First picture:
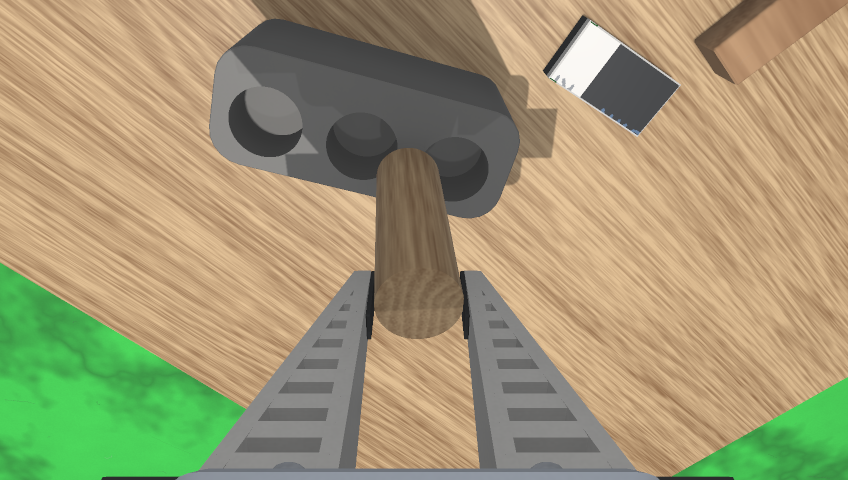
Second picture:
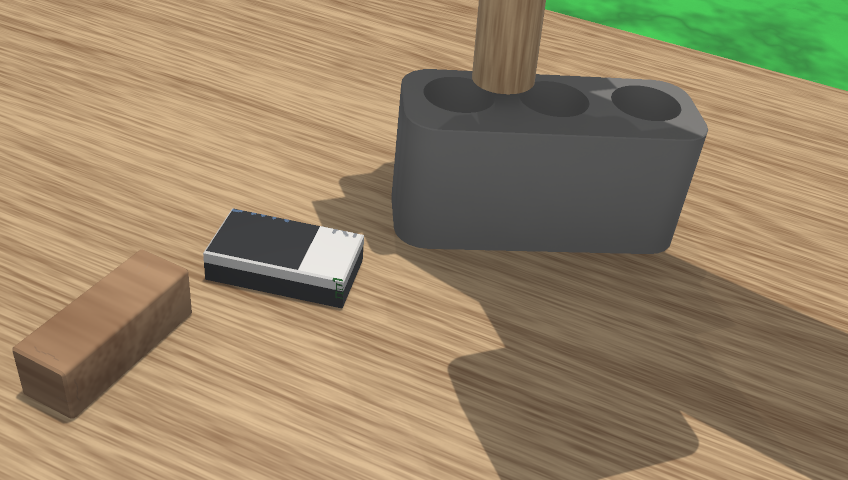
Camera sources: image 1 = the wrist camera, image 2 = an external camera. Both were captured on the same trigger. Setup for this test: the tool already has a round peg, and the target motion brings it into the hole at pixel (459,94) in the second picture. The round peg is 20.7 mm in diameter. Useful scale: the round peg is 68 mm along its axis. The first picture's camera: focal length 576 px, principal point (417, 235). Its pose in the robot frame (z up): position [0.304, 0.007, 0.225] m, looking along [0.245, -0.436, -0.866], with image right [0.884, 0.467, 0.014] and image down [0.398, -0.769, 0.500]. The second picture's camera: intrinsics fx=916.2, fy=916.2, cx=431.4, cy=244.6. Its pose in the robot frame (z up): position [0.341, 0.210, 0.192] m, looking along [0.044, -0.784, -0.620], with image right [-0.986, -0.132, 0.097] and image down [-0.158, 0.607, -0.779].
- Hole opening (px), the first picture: (453, 170)
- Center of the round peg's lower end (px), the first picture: (407, 177)
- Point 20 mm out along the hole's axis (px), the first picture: (458, 196)
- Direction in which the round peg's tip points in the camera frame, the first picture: [-0.05, -0.52, 0.85]
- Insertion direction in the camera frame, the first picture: [-0.01, -0.50, 0.87]
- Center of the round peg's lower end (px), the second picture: (503, 78)
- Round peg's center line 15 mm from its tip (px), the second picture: (508, 36)
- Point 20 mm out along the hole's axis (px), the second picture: (466, 37)
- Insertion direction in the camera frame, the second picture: [-0.10, 0.78, 0.62]
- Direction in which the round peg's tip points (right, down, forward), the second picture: [-0.05, 0.79, 0.62]
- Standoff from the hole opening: 3.8 mm
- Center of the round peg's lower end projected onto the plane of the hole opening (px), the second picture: (501, 89)
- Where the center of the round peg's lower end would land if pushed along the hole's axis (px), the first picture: (407, 172)
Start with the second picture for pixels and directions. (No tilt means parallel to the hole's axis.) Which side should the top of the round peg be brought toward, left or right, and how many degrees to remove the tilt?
Right, 2°
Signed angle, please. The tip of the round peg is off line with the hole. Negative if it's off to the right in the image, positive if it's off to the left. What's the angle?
-2°
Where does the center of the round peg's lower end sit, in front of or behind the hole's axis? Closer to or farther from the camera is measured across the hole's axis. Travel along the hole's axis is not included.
Behind
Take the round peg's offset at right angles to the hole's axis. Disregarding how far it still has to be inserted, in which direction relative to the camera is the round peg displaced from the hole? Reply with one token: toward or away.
away
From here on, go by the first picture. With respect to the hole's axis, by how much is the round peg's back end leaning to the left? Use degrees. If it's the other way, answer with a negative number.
-2
